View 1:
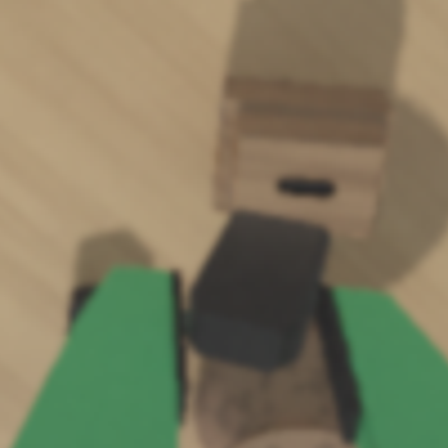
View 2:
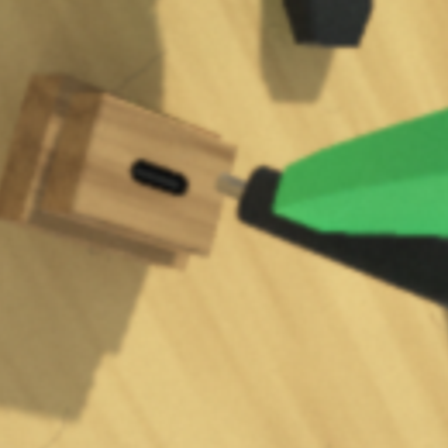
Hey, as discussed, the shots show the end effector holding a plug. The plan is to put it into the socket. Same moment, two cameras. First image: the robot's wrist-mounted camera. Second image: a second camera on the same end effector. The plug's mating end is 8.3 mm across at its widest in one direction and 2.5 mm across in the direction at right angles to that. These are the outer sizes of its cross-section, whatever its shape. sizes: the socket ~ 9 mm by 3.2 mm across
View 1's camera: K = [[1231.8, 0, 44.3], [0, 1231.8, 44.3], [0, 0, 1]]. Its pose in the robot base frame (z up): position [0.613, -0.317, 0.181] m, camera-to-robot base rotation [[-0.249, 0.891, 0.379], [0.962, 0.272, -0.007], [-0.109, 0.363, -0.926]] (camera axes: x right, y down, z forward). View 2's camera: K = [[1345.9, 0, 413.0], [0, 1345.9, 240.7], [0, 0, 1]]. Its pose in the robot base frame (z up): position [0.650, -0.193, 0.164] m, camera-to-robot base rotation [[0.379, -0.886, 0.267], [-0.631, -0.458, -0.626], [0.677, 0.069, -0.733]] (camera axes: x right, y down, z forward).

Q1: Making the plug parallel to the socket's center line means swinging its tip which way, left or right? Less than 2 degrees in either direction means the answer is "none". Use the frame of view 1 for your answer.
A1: Left
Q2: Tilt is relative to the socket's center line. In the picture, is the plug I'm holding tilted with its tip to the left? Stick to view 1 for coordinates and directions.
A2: No
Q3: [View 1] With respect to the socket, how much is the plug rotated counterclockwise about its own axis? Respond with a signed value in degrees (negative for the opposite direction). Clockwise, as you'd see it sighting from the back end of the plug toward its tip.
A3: -2
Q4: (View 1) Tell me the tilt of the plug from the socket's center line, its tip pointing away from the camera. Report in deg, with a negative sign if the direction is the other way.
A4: 13
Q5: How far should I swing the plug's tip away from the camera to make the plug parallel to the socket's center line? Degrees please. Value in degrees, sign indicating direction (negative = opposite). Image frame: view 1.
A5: -13
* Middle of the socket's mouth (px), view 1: (306, 187)
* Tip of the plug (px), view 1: (284, 224)
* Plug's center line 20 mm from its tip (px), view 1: (264, 274)
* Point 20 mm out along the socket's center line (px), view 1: (319, 258)
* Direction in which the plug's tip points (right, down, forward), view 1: [0.31, -0.17, 0.94]
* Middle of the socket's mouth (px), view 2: (160, 178)
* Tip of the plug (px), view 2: (236, 189)
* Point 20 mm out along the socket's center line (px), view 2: (253, 184)
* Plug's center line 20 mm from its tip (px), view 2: (356, 236)
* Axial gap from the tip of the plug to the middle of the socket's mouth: 11.3 mm
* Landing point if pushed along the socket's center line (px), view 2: (185, 185)
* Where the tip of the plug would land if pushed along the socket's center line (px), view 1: (279, 186)
